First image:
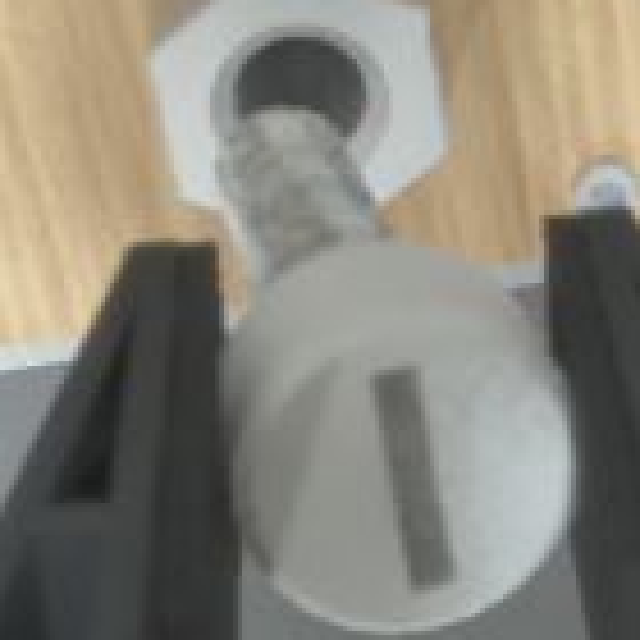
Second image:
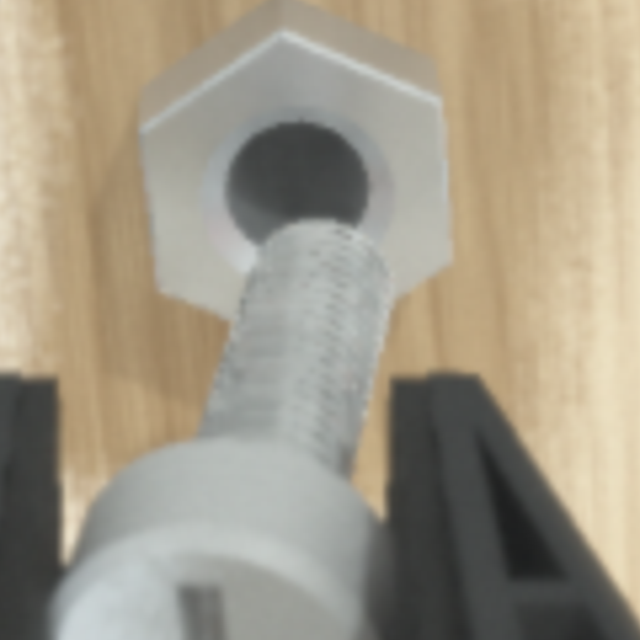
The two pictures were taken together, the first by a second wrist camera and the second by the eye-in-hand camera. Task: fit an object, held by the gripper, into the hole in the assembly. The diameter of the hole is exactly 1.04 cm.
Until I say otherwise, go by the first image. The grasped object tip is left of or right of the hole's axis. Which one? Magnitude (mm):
left, 1 mm
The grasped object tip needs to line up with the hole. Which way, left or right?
right
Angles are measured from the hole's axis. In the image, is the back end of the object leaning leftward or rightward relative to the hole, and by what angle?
Rightward, 9°
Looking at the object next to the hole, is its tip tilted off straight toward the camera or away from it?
Its tip is tilted off away from the camera.
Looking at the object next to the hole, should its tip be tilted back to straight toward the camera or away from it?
Its tip should be tilted back toward the camera.
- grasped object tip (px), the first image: (280, 170)
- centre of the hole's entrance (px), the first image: (300, 107)
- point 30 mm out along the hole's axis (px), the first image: (303, 313)
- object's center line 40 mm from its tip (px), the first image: (393, 431)
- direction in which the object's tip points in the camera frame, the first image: [-0.15, -0.24, 0.96]
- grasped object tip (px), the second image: (322, 282)
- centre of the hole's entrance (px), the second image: (297, 199)
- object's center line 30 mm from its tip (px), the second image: (253, 526)
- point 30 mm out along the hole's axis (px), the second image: (309, 377)
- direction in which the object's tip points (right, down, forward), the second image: [0.16, -0.55, 0.82]
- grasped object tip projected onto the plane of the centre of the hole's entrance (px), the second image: (317, 214)
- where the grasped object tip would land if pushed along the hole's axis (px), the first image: (280, 94)
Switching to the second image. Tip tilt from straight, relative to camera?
5° toward the camera.
